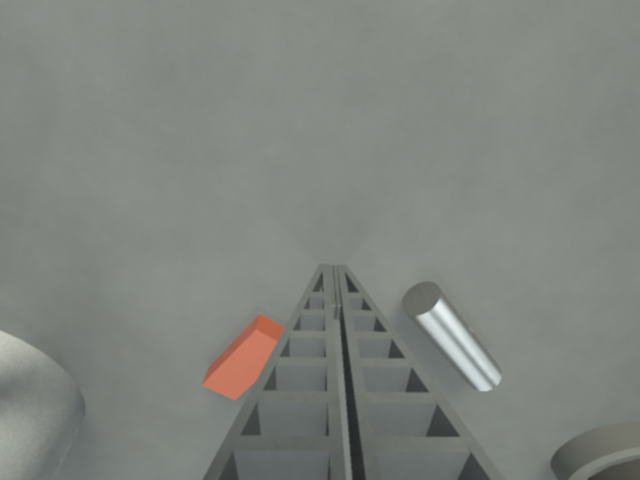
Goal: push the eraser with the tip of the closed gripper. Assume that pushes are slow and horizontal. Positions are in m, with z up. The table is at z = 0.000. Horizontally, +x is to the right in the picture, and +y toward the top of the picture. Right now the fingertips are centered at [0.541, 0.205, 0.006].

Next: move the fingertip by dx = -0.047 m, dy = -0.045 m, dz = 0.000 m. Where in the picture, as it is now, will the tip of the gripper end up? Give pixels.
[249, 335]

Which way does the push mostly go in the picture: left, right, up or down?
left

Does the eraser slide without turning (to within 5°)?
No
